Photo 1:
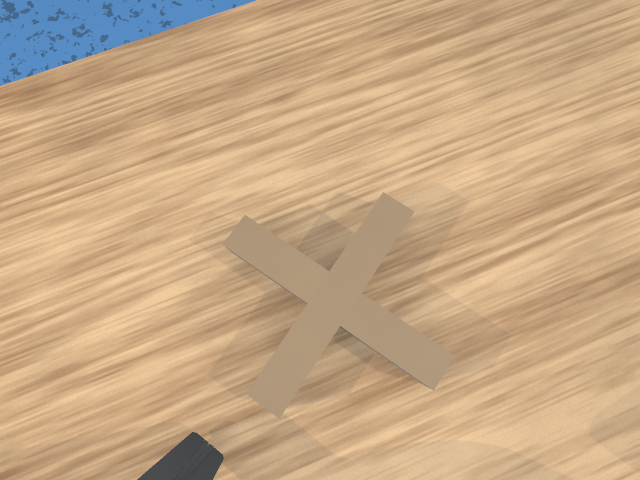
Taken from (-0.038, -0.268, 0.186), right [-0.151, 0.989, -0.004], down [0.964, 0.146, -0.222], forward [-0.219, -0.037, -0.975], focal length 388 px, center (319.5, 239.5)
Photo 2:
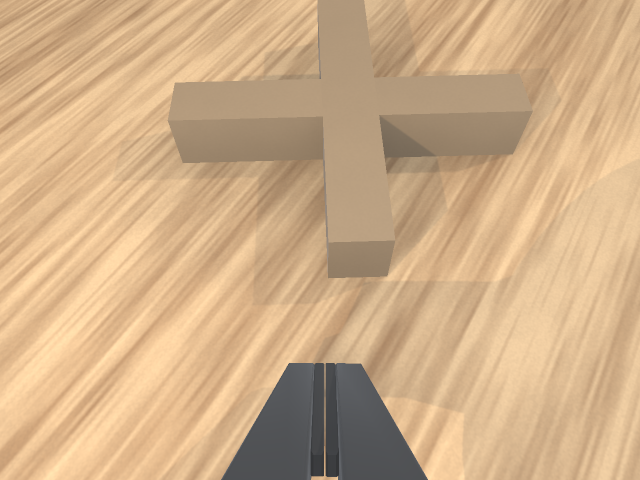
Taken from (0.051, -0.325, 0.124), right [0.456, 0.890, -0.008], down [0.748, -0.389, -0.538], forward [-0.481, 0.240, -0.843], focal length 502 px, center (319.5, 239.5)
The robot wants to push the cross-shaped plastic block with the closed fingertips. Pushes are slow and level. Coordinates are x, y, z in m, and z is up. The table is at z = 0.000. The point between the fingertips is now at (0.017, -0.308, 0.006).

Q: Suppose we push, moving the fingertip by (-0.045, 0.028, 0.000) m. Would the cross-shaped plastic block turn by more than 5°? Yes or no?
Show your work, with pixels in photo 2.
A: The push goes from (324, 372) to (338, 196).
In photo 2, it goes mostly up.
The center of mass is at (348, 119). Projected to the push's height, it's at (347, 127).
The push's line passes through the center of mass.
Pushing up, through the center of mass, slides it with almost no turn.
Answer: No

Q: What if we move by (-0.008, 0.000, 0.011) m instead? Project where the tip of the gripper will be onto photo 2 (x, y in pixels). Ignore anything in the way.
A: (309, 328)

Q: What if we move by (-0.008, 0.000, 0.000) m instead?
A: (309, 343)
